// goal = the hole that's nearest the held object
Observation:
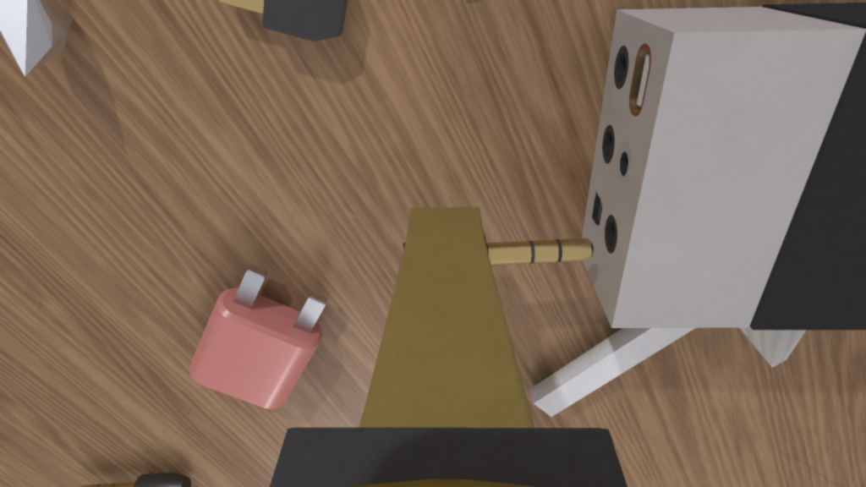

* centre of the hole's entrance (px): [610, 234]
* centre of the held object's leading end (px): [590, 249]
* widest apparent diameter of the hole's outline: 26 px
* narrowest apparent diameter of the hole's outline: 8 px
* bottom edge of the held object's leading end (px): [591, 257]
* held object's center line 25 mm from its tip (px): [501, 253]
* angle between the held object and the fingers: 85 degrees
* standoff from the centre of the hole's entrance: 5.1 mm
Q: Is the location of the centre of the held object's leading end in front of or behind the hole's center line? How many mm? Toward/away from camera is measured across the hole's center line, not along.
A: behind, 1.7 mm
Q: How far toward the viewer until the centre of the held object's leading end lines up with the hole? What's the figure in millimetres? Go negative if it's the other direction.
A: 1.7
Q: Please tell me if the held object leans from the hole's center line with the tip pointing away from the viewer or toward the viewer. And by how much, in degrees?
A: away, 4 degrees
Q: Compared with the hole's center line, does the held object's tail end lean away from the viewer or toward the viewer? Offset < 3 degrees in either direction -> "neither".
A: toward
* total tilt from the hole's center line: 5 degrees
